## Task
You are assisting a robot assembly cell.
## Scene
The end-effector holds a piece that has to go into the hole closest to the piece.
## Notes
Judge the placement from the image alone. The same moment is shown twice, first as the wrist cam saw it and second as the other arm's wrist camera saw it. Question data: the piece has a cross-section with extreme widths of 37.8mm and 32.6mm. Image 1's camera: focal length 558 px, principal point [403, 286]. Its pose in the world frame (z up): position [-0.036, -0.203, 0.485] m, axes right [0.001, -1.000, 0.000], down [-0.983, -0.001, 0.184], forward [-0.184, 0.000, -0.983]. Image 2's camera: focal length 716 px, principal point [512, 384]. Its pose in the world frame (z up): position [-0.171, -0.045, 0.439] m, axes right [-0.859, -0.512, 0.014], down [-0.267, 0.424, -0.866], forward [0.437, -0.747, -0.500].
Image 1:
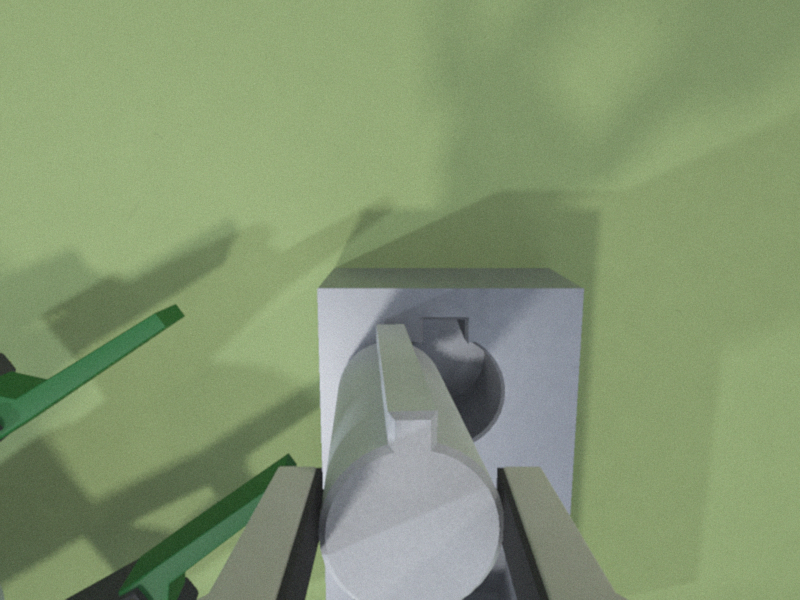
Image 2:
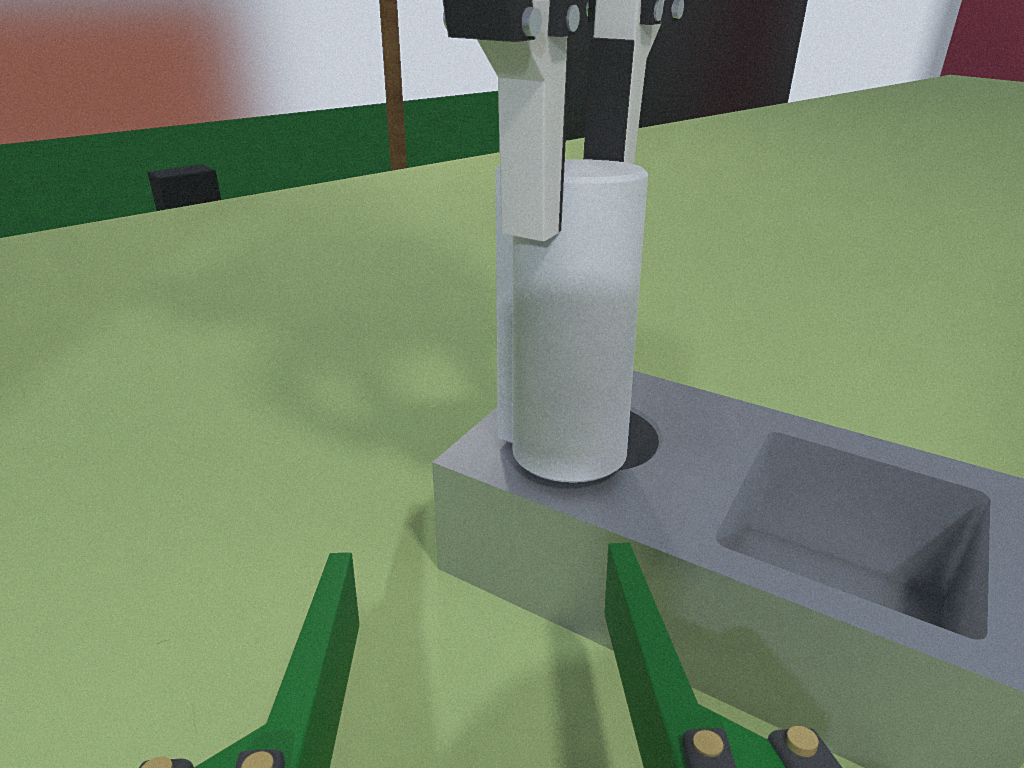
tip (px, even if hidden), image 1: [390, 391]
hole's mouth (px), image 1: [443, 393]
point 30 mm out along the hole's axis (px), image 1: [451, 435]
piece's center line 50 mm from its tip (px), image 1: [401, 459]
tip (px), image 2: [569, 454]
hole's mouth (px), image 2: [597, 432]
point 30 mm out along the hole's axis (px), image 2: [605, 344]
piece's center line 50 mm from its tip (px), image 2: [575, 286]
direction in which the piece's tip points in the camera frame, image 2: [0.00, 0.91, 0.42]
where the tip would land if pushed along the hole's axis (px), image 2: [568, 458]
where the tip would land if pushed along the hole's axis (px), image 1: [390, 389]
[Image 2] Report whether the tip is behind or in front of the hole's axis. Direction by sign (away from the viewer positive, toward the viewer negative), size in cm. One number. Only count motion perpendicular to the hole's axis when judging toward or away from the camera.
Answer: -1.5
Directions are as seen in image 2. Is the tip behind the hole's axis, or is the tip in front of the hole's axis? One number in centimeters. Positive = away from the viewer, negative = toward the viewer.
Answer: -1.5
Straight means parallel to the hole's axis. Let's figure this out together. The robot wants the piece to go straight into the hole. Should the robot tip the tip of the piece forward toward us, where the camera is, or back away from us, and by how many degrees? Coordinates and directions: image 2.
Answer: Back away from us, 5.2 degrees.
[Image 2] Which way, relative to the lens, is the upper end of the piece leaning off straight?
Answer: Away from the lens
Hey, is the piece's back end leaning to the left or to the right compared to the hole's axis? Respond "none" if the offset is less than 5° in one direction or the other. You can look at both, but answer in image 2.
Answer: none
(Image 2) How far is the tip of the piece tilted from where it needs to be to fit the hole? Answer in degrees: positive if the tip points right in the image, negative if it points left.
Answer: +1.5°
